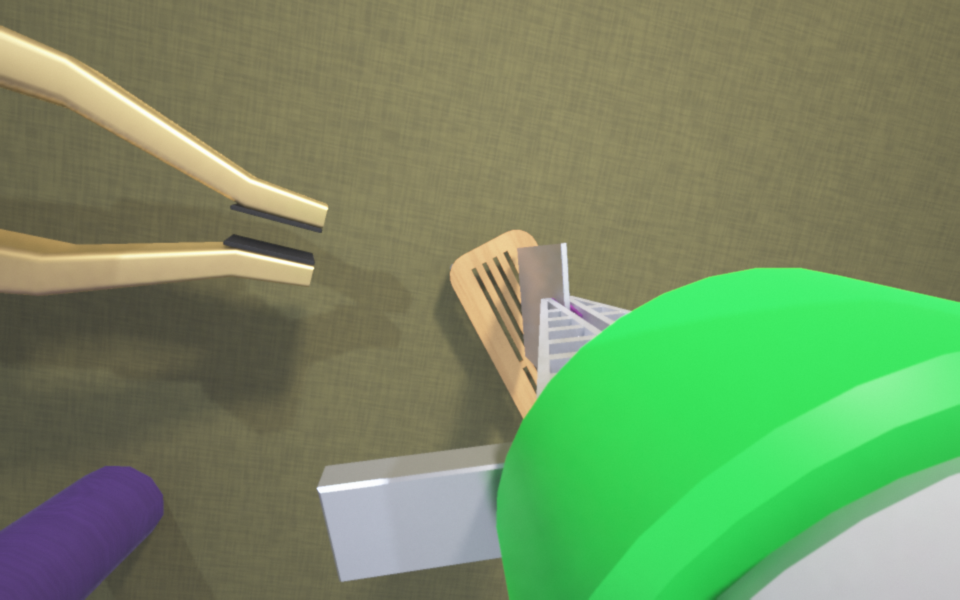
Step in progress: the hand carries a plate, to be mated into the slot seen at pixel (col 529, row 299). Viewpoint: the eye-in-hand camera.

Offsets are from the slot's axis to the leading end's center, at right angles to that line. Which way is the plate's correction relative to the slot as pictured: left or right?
Right
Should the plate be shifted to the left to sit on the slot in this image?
No
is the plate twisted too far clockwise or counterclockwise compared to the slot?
clockwise
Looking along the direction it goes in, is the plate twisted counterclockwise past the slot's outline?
No.
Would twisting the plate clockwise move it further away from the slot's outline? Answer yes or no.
Yes
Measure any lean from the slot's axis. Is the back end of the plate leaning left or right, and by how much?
Right, 1.9°
